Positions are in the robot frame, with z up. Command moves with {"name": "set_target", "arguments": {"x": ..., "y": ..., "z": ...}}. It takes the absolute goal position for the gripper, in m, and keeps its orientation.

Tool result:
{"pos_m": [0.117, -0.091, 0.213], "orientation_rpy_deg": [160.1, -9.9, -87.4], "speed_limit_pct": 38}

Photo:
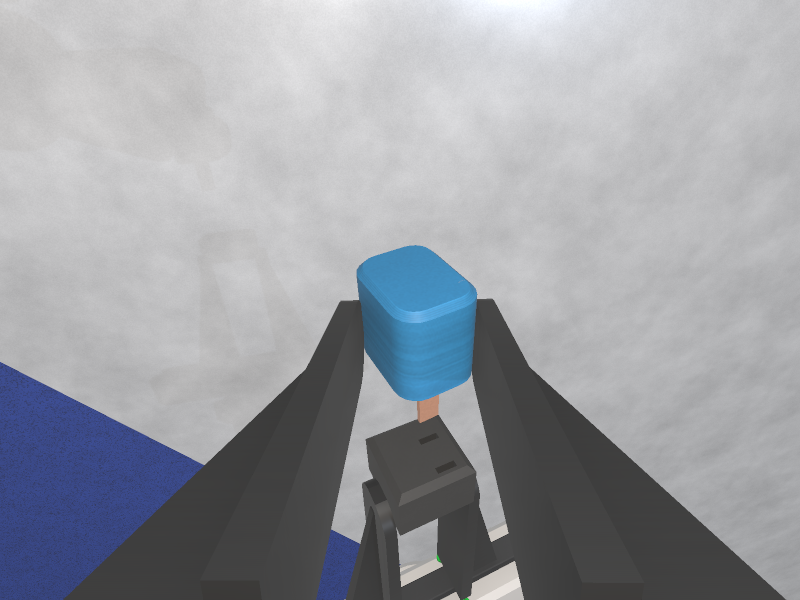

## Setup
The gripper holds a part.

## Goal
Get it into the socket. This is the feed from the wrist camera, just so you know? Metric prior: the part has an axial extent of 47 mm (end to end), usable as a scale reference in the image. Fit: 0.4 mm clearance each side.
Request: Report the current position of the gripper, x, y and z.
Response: [0.117, -0.091, 0.213]
